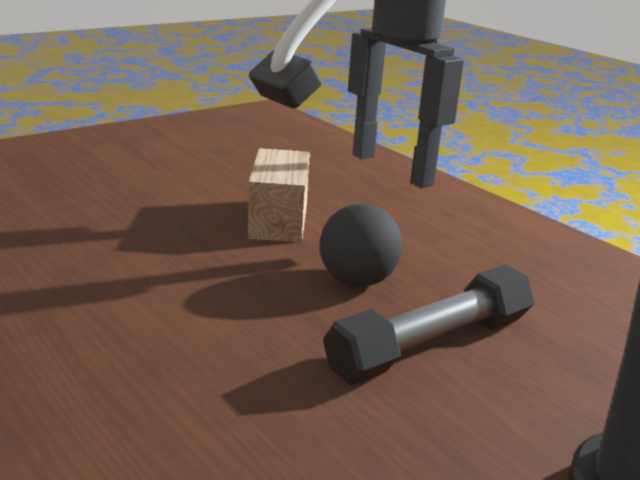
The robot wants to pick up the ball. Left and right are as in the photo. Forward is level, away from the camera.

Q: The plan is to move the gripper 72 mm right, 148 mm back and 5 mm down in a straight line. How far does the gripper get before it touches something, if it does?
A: All the way
